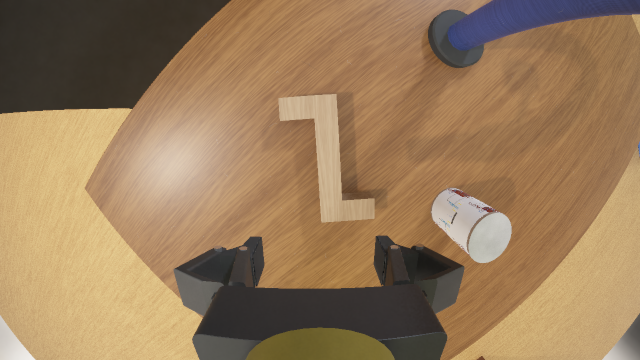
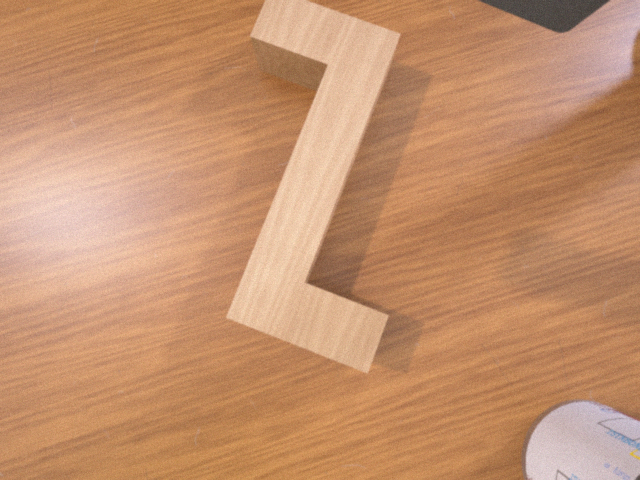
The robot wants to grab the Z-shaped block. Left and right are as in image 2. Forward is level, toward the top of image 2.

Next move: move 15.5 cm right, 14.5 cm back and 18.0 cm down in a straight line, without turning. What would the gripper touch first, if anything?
The can
